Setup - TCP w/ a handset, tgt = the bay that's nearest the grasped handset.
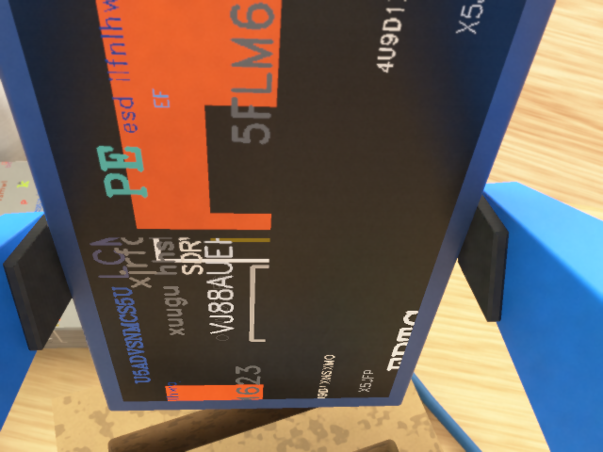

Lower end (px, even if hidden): [258, 394]
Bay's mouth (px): [243, 414]
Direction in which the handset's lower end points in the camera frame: [-0.07, 0.68, 0.73]
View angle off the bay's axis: 19°
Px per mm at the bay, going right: 4.3
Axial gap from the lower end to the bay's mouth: 15 mm
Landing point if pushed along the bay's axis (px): [261, 416]
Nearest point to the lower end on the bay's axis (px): [237, 392]
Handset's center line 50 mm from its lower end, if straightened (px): [237, 278]

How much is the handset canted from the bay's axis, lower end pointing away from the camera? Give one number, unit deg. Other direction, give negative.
-7

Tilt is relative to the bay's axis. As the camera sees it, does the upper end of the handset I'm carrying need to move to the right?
No

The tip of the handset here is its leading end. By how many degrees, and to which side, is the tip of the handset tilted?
6° to the left

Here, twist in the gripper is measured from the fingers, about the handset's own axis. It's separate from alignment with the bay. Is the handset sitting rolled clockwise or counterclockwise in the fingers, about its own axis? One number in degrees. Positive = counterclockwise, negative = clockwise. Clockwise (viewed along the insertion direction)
+1

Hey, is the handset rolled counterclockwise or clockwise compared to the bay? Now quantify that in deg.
Clockwise, 16°

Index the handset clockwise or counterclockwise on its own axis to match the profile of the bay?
Counterclockwise

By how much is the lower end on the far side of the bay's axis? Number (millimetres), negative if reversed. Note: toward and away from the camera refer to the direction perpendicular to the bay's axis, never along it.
-2
